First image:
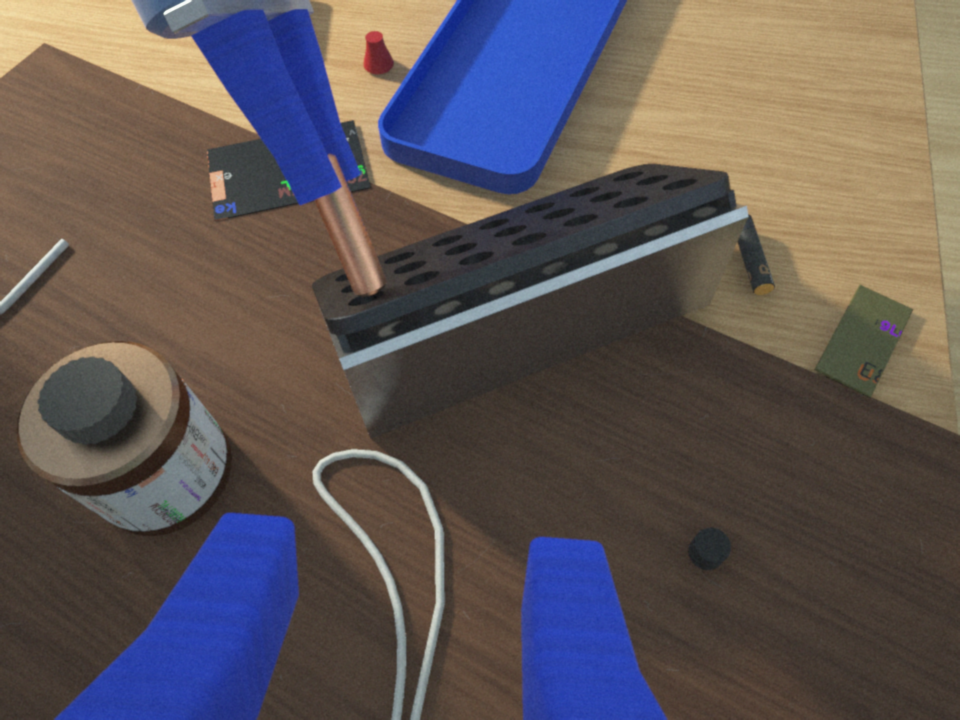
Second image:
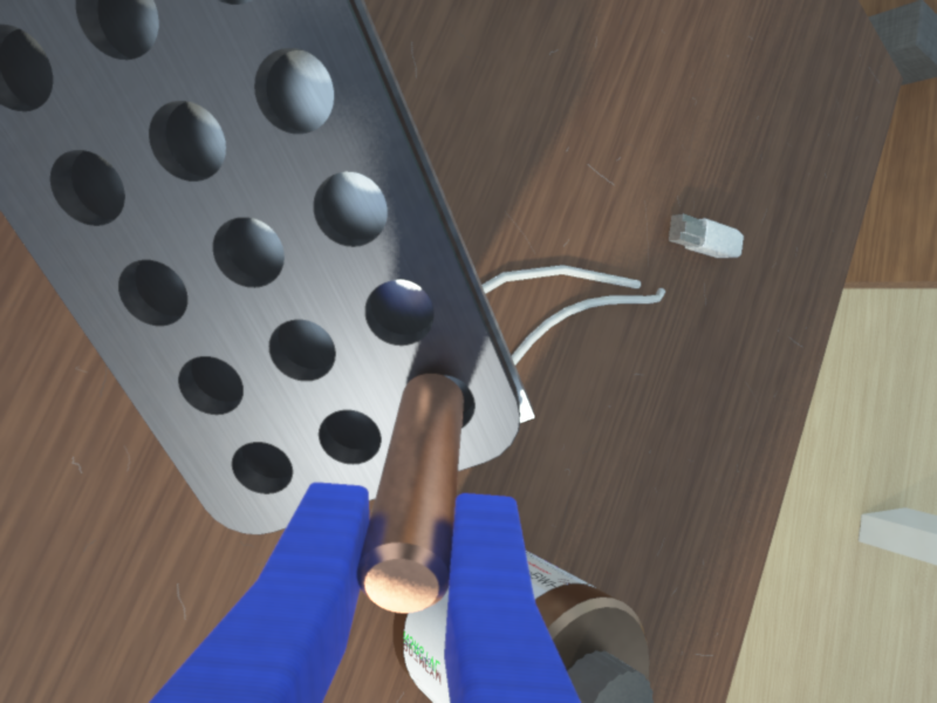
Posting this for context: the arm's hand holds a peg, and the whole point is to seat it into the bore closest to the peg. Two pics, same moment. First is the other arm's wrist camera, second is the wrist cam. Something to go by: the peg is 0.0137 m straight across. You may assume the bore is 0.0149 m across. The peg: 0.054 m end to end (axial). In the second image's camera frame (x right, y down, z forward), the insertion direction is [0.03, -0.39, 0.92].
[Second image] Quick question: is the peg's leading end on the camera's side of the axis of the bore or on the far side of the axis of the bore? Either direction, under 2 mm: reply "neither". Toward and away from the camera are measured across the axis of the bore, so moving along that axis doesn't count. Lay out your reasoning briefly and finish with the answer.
The second image: tip at [433, 397], bore at [442, 405]
The first image: tip at [372, 290], bore at [366, 298]
Let g be the gap along the axis, d the offset away from the second image's camera, and s the offset to the right in the second image
s ≈ -2.4 mm
In the second image it looks -1.4 mm out along the axis: 0.47 g + 0.88 d + 0.02 s = -1.4
In the first image it looks 1.9 mm out along the axis: 0.97 g + 0.12 d - 0.22 s = 1.9
Solving: g = 1.7 mm, d = -2.5 mm
=> Camera's side

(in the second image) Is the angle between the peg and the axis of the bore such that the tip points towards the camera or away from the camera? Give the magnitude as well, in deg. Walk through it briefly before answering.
Tip at [433, 397]
50 mm back along its center line: [405, 566]
If it were straight, that would be at [404, 552]
The difference has a component of 15.0 px away from the camera
At about 5.29 px/mm, that's 15.0 / 5.29 = 2.8 mm
Its rear end leans asin(2.8 / 50) = 3° that way, so its tip points towards the camera
=> Towards, 3°

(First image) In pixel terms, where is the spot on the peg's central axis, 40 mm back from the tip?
[331, 194]

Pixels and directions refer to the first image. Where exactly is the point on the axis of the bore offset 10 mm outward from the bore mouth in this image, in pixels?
[357, 274]

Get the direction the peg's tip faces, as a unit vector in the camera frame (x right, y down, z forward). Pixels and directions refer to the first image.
[0.33, 0.87, 0.36]

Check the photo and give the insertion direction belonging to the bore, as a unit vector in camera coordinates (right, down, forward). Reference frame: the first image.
[0.27, 0.89, 0.37]

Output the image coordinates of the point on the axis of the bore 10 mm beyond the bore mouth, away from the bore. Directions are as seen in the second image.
[439, 427]

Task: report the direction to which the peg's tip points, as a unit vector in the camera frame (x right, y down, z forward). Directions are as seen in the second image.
[0.03, -0.44, 0.90]

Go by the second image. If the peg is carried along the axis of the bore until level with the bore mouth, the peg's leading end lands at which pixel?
[433, 393]

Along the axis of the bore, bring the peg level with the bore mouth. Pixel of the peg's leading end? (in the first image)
[373, 294]

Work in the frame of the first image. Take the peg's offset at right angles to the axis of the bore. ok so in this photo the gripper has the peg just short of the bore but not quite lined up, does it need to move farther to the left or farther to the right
farther to the left

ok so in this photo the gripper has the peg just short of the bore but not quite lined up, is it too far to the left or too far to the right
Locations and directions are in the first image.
too far to the right
